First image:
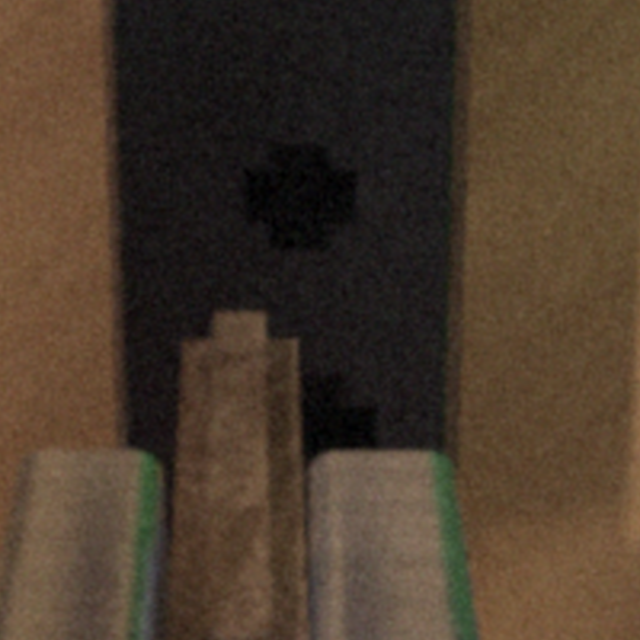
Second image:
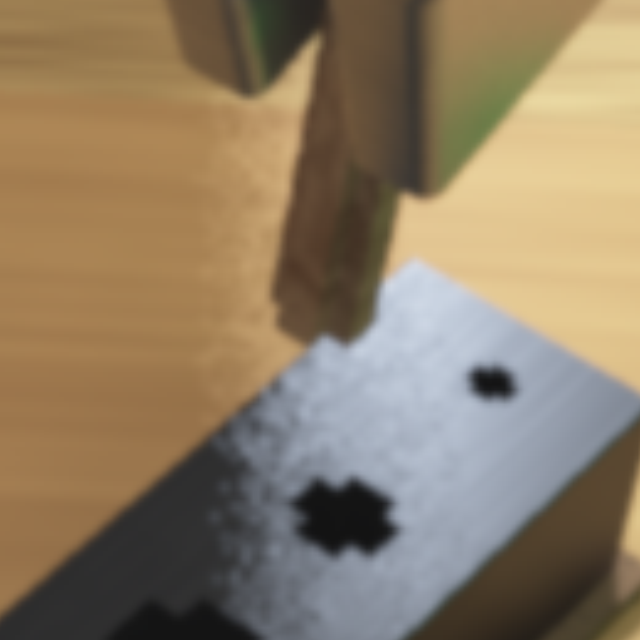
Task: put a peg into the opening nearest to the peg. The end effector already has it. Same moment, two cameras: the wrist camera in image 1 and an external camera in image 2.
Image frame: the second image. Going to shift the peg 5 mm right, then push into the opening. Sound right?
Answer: Yes. It's already straight, so go ahead.
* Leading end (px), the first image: (240, 362)
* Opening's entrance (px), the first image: (300, 197)
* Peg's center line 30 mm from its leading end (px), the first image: (238, 606)
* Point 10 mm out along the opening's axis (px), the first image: (299, 253)
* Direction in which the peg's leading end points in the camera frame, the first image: [-0.02, -0.39, 0.92]
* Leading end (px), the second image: (321, 315)
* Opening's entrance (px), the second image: (344, 516)
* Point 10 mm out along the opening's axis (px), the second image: (360, 432)
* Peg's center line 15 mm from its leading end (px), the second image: (349, 176)
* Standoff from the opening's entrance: 22 mm
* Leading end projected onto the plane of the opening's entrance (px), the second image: (288, 508)
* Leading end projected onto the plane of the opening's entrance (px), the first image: (248, 226)
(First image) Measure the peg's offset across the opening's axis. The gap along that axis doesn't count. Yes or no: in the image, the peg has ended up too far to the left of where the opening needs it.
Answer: Yes
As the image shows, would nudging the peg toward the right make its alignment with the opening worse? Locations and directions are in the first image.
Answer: No
